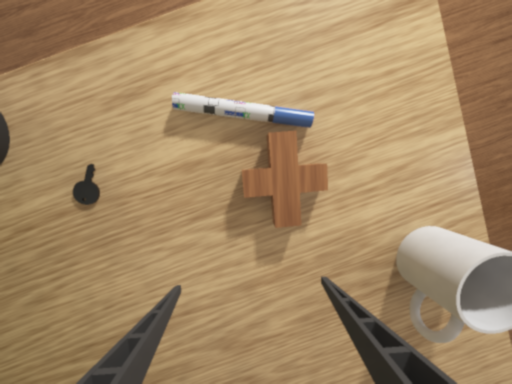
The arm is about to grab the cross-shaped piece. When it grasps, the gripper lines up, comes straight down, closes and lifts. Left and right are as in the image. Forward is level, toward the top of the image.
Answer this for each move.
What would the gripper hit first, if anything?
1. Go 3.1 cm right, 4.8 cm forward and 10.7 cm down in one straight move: The cross-shaped piece
